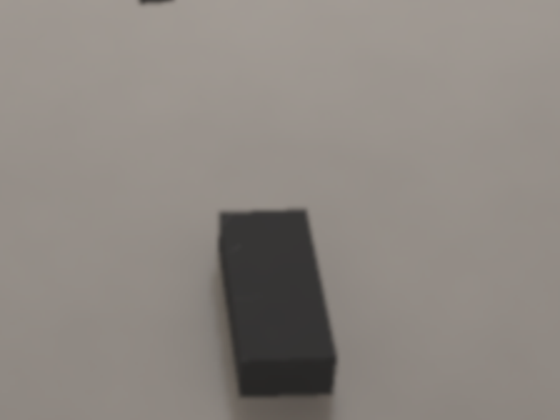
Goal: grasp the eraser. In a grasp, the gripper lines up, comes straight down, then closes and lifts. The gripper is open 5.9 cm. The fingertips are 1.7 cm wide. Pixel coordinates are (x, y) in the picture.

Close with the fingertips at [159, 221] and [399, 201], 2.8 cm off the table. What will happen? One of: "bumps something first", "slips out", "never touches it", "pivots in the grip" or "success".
never touches it
